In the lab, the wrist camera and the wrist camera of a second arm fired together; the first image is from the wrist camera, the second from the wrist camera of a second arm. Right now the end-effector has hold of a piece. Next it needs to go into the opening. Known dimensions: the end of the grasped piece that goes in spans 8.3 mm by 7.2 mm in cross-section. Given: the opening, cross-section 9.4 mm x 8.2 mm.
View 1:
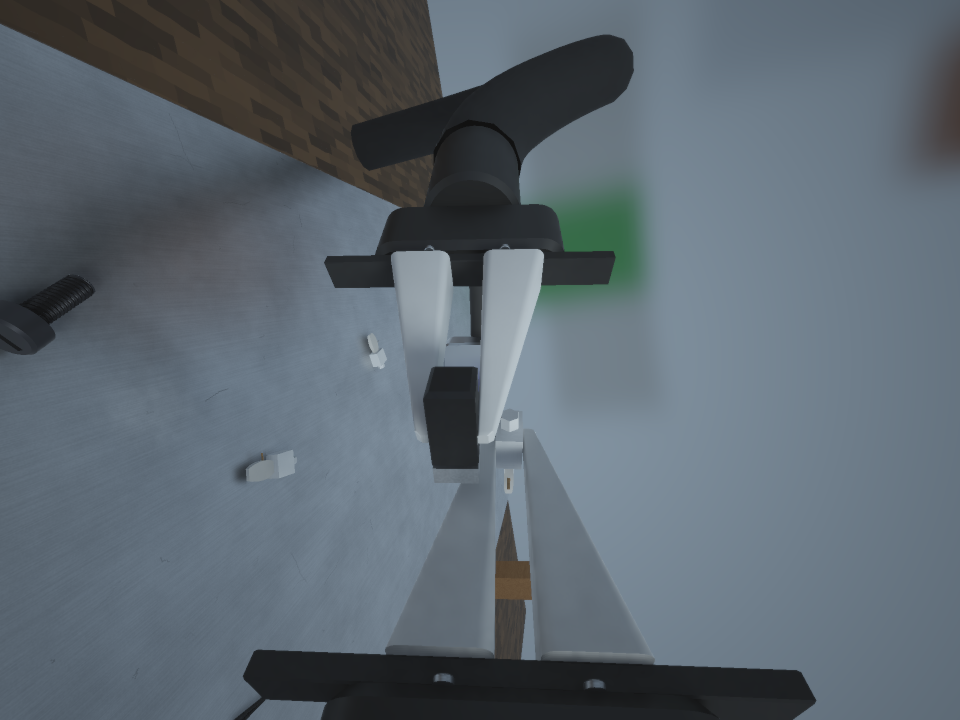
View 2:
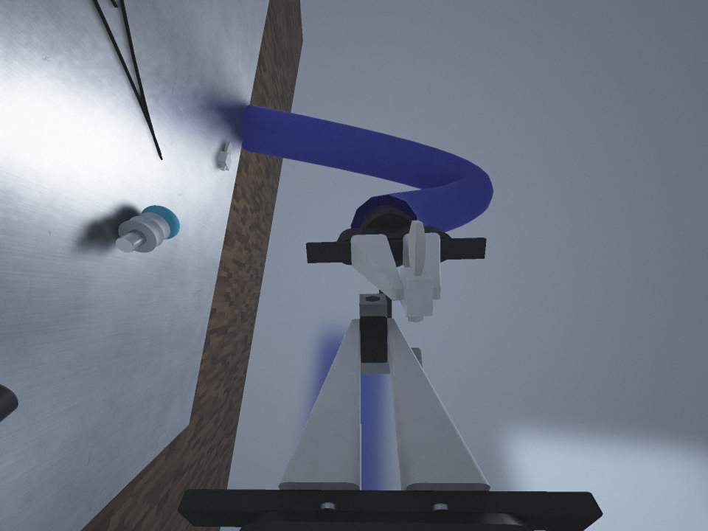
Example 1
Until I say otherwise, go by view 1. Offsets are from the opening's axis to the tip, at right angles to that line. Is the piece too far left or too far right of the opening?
right
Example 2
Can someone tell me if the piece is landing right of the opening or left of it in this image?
It's landing right of it.
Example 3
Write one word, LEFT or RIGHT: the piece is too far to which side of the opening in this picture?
RIGHT
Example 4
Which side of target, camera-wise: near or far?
Far.
